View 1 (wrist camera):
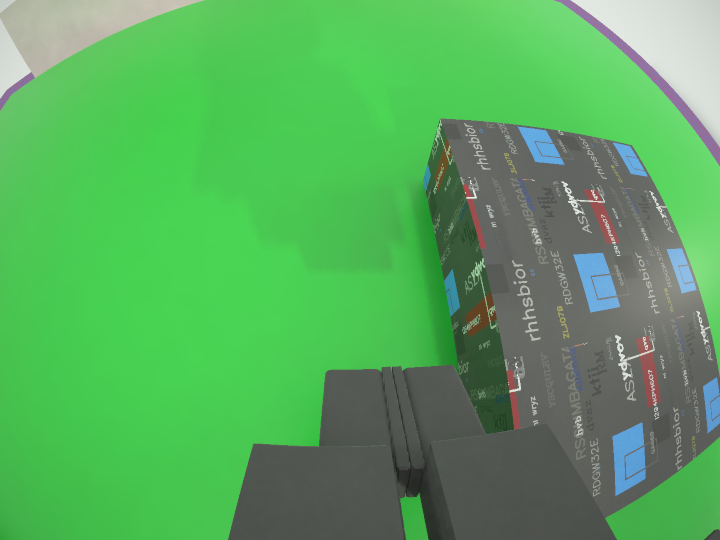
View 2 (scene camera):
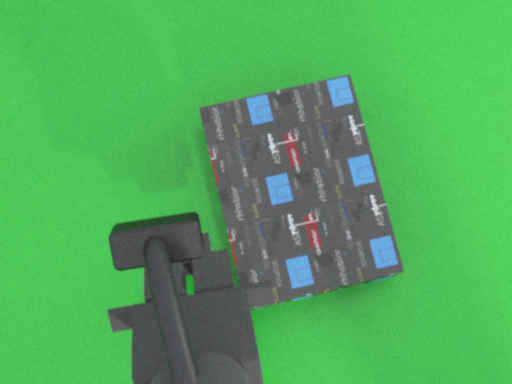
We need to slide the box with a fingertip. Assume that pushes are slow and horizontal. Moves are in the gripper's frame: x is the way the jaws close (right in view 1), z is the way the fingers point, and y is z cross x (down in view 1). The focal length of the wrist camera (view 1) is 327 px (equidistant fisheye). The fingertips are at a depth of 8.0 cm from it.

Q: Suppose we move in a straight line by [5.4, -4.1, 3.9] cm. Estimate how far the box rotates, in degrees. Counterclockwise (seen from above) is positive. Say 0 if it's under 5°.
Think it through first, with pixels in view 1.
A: The push goes from [390, 382] to [528, 203].
In view 1, it goes mostly up.
The center of mass is at [593, 302]. Projected to the push's height, it's at [612, 291].
The push's line passes left of the center of mass.
Pushing up, left of the center of mass, turns it clockwise.
Answer: -18

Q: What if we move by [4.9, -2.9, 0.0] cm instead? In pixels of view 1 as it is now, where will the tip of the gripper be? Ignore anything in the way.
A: [578, 273]
